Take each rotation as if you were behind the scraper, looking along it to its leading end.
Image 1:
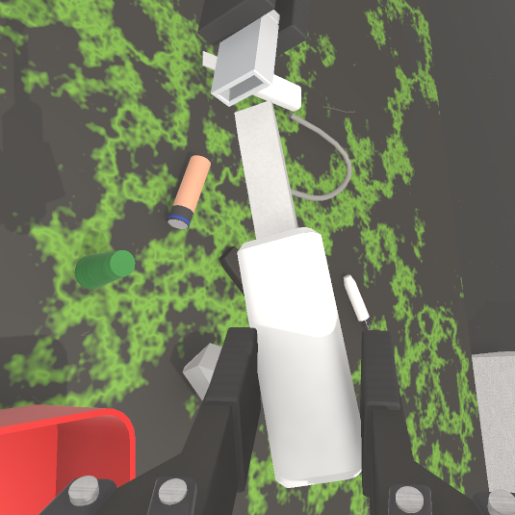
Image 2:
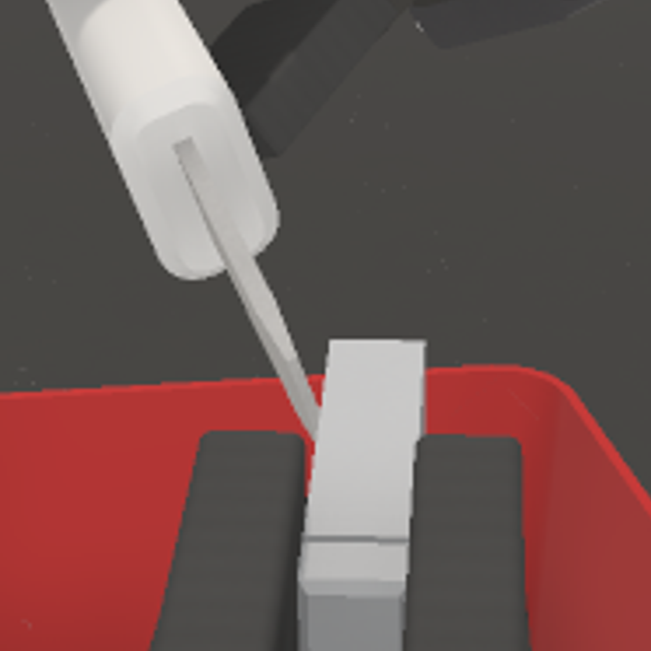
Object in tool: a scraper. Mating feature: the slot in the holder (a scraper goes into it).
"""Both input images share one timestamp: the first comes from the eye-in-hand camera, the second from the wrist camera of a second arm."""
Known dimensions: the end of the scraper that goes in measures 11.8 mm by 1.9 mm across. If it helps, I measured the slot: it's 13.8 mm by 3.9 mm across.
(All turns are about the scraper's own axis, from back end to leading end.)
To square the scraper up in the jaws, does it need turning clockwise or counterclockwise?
Clockwise
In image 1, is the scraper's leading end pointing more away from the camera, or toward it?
Away
